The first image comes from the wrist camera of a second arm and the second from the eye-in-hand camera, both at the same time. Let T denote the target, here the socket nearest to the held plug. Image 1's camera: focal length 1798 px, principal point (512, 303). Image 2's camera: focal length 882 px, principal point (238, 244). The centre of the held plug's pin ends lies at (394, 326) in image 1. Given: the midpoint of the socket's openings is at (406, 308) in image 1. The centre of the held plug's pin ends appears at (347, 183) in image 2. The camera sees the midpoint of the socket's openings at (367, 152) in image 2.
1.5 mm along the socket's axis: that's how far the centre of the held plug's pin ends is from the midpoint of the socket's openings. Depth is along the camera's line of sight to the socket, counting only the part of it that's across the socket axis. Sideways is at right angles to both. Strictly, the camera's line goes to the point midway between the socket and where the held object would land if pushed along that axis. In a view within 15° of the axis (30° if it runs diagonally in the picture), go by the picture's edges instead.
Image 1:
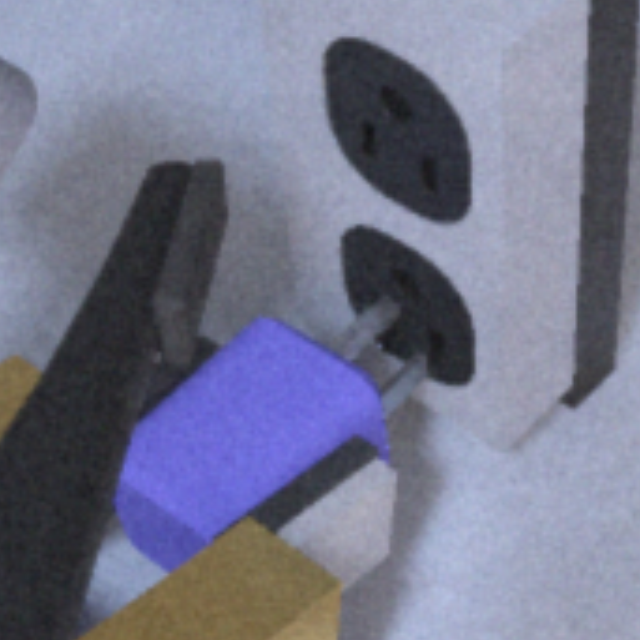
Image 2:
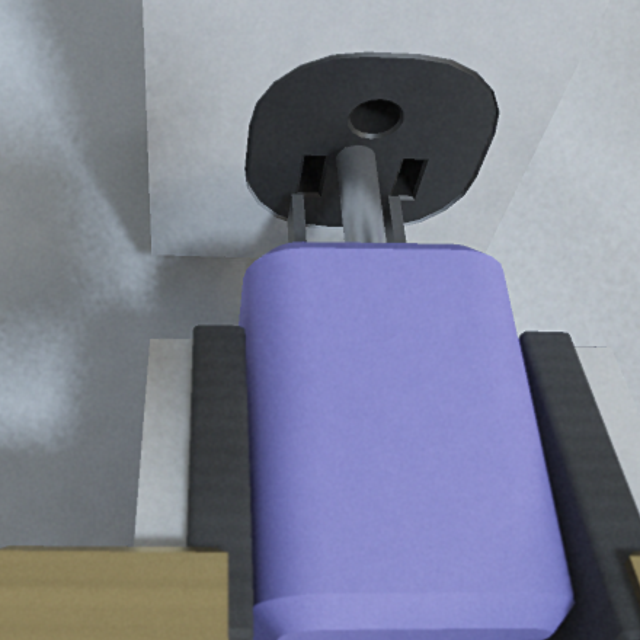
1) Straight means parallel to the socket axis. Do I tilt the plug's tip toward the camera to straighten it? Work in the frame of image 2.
No.
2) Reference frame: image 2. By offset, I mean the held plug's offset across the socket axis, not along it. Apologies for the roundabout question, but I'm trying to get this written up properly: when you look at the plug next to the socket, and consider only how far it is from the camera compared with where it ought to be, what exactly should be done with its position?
Move it closer to the camera
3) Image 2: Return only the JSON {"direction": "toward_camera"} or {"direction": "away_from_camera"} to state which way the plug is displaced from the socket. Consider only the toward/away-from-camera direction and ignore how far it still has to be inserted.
{"direction": "away_from_camera"}
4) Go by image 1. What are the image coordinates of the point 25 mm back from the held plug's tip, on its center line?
(298, 419)
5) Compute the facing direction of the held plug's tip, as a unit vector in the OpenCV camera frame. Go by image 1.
[0.61, -0.61, 0.50]
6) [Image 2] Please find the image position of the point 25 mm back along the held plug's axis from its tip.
(366, 358)
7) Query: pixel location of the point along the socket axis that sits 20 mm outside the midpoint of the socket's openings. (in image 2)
(383, 284)
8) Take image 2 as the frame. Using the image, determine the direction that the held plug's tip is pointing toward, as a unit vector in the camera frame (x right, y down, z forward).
[-0.02, -0.83, 0.55]
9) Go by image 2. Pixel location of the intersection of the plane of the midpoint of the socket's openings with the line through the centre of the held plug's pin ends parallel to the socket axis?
(347, 175)
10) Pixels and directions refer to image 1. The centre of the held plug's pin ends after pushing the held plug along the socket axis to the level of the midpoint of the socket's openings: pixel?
(400, 321)
